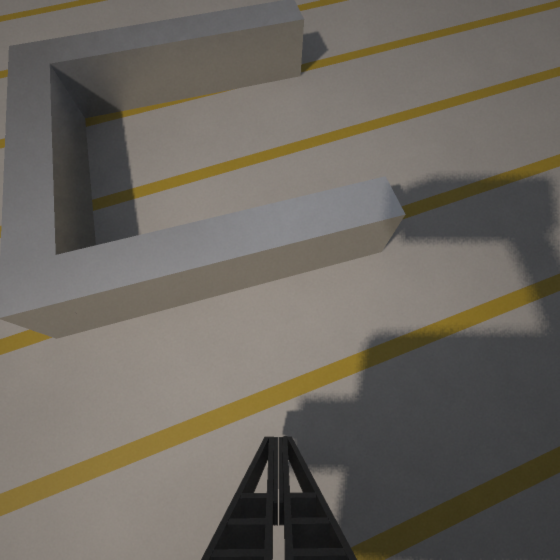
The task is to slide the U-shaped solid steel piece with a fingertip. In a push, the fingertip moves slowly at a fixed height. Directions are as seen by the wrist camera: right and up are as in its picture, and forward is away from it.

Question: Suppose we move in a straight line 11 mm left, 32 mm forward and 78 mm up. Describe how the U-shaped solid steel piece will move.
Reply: It slides, and turns counterclockwise by about 10° (seen from above).

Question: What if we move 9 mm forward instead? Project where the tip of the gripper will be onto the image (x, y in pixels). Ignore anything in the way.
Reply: [278, 433]

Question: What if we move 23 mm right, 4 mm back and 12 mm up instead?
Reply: [350, 413]

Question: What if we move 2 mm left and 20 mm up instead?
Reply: [271, 385]
